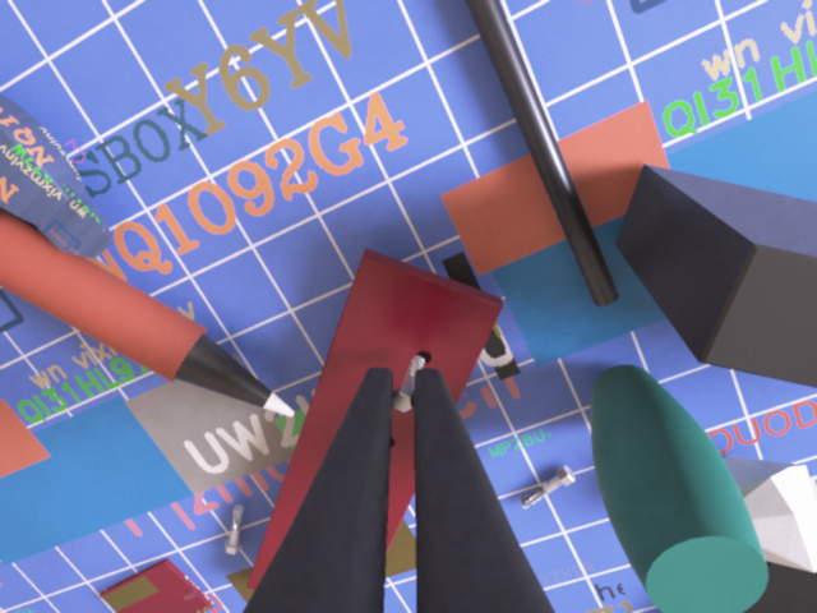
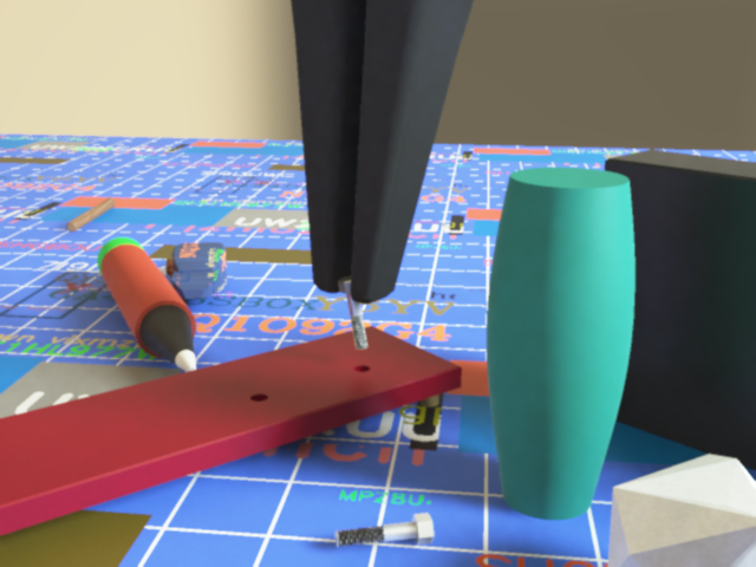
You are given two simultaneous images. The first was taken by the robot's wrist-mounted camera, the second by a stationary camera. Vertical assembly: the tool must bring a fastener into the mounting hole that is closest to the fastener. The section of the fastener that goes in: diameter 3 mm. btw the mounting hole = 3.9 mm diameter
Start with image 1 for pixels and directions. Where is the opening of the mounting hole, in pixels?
(424, 357)
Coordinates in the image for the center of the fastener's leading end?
(418, 361)
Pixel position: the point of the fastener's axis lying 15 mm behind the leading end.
(403, 397)
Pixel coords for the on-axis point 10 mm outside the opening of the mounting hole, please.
(421, 377)
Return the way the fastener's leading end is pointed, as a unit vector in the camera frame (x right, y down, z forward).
[0.23, -0.47, 0.85]
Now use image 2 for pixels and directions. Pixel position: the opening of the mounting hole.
(362, 368)
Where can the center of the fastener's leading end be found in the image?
(361, 347)
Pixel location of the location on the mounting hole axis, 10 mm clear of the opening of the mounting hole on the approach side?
(362, 328)
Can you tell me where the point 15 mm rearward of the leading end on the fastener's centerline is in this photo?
(350, 287)
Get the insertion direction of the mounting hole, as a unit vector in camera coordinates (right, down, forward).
[-0.01, 0.96, 0.30]
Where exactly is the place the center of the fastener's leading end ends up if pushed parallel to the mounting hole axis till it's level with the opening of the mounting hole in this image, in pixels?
(361, 365)
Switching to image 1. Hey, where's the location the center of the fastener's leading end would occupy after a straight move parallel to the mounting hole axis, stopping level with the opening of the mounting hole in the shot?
(419, 352)
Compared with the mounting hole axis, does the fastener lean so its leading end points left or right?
right
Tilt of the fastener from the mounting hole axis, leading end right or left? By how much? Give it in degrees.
right, 8 deg
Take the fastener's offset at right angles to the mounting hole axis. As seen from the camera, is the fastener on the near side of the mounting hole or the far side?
near
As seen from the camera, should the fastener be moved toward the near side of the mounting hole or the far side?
far
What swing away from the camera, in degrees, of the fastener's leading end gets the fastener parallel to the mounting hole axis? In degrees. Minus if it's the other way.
6
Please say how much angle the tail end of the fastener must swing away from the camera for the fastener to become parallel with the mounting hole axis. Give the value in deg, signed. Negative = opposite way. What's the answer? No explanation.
-6
